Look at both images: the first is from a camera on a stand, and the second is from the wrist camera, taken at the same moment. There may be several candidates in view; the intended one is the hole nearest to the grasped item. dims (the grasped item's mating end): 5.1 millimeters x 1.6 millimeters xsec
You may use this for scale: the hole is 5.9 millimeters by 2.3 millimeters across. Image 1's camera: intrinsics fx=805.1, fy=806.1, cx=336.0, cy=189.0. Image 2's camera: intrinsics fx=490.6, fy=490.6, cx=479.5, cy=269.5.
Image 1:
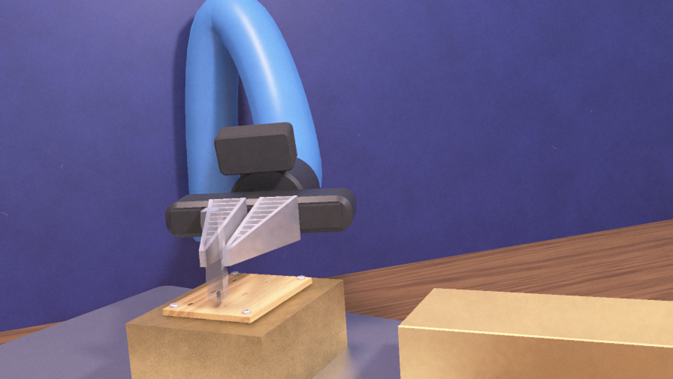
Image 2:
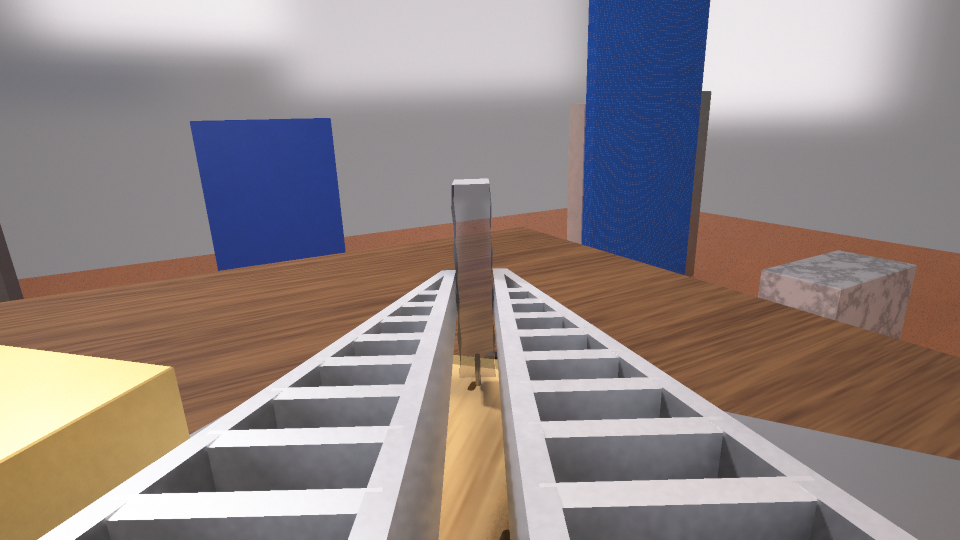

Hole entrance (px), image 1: [222, 306]
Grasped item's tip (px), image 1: [219, 304]
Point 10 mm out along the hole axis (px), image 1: [221, 291]
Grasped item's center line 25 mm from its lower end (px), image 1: [216, 266]
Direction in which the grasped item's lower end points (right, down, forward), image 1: [0.06, 0.98, 0.17]
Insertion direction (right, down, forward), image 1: [0.06, 0.98, 0.17]
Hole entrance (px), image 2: [472, 385]
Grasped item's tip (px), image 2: [478, 382]
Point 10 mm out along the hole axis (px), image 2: [471, 356]
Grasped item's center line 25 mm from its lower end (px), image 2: [475, 306]
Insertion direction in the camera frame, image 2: [0.03, 0.96, 0.29]
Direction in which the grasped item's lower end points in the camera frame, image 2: [0.03, 0.96, 0.29]
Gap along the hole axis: 1.4 mm
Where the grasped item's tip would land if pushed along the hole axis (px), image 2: [478, 385]
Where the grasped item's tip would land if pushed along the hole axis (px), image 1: [219, 306]
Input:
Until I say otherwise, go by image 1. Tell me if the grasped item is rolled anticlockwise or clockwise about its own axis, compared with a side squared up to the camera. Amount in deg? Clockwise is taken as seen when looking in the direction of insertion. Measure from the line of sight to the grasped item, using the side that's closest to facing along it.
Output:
Unclear from this view: somewhere between 44° clockwise and 12° anticlockwise. I'd look again from closer, or from another side.
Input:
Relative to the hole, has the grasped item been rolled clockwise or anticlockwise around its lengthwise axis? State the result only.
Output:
Anticlockwise
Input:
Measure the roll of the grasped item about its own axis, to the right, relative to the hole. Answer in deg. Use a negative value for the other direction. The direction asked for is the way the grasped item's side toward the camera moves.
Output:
17
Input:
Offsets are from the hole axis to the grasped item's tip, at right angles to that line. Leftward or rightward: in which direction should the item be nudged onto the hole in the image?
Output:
Rightward
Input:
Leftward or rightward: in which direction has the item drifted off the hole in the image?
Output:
Leftward
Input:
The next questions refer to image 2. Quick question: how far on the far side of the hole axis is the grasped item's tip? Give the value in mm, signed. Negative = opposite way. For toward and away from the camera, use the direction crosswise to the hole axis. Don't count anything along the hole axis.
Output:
-0.1
